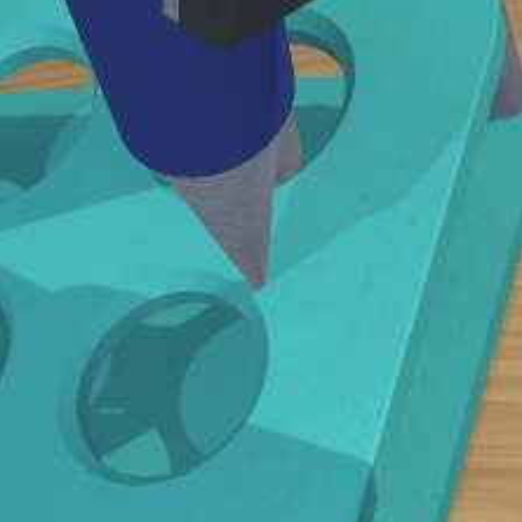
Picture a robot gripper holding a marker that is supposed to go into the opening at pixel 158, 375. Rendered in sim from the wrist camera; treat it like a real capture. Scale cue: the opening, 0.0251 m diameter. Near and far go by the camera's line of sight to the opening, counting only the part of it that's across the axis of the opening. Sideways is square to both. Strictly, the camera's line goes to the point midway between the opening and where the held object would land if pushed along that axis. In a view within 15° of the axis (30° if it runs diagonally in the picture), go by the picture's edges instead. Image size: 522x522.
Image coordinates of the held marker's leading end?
(258, 282)

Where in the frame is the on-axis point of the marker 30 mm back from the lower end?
(211, 121)

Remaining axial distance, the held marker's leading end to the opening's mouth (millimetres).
0.3 mm

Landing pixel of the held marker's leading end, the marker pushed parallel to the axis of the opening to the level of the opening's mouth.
(259, 284)

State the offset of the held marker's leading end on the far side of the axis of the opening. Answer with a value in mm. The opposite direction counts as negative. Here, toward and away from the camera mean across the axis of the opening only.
0.4

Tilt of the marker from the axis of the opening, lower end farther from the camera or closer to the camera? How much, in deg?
Farther, 9.5°

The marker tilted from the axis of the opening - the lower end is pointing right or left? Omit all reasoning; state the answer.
Left

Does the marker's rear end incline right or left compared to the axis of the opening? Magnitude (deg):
Right, 8.8°
